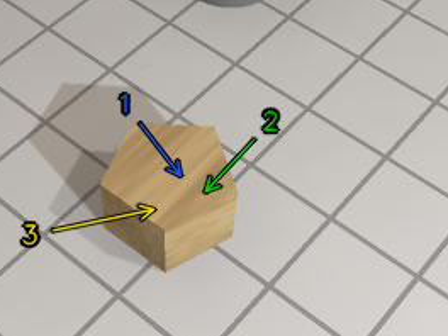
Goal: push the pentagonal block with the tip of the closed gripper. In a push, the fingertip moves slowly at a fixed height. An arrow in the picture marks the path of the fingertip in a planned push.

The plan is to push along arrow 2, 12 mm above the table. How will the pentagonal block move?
It slides, and turns clockwise by about 20° (seen from above).
